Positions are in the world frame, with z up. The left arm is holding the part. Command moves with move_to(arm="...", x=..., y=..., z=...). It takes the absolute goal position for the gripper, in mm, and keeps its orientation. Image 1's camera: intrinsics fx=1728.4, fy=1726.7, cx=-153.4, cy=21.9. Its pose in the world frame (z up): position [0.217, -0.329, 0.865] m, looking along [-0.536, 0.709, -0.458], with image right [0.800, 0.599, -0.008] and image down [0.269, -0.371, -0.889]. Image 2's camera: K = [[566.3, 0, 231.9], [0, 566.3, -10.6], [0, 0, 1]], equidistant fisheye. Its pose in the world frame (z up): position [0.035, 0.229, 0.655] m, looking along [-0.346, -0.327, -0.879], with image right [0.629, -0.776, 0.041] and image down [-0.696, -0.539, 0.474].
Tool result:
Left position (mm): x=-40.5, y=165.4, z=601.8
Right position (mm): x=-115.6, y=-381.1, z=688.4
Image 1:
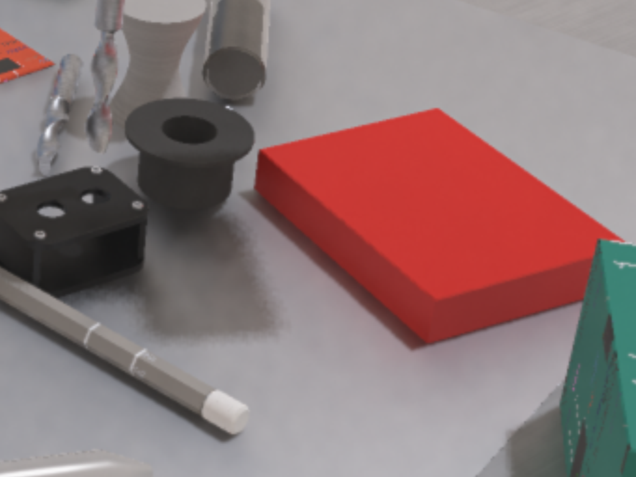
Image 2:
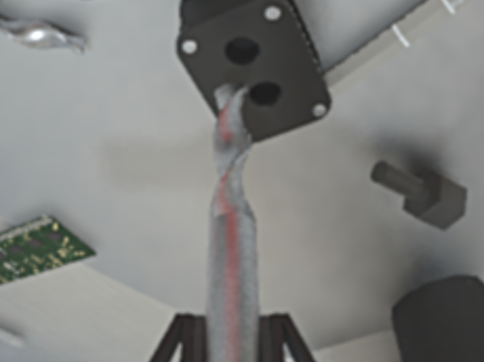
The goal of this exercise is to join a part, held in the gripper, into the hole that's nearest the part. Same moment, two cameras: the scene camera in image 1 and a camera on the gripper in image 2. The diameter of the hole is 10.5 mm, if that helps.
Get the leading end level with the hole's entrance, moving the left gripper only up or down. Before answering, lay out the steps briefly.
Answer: Now at x=-40.5, y=165.4, z=601.8
Move by x=0.0, y=0.0, z=-18.5
x: -40.5 + 0.0 = -40.5
y: 165.4 + 0.0 = 165.4
z: 601.8 - 18.5 = 583.3
=> move_to(arm="left", x=-40.5, y=165.4, z=583.3)
